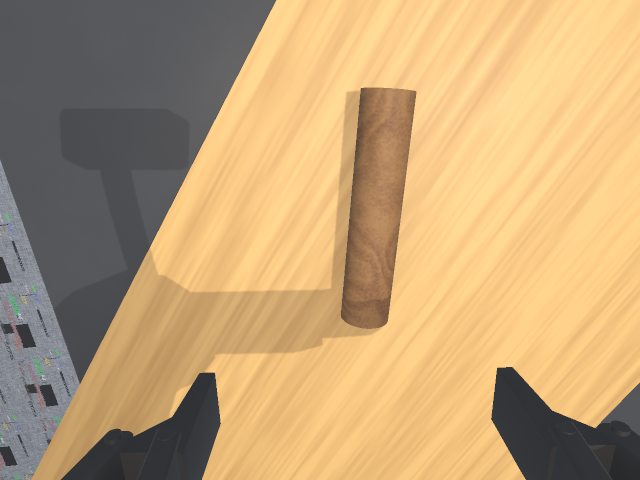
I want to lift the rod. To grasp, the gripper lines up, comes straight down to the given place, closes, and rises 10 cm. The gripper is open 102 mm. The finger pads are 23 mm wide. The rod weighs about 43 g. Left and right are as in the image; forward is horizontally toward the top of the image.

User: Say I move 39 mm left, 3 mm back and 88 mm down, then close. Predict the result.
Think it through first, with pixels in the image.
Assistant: Open fingertips: (188, 302) and (363, 299)
Their height above the table: 11 mm
Way in: a finger hits the rod at (370, 292).
Answer: A finger hits the rod on the way in.
